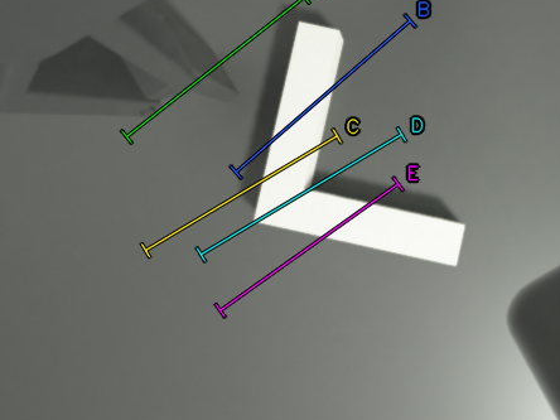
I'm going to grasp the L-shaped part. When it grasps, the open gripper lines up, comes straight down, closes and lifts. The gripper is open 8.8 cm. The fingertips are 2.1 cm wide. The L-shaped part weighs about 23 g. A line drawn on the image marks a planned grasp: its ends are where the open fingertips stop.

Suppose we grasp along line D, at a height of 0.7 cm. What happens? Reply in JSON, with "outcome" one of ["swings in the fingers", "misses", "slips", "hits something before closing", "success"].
{"outcome": "success"}
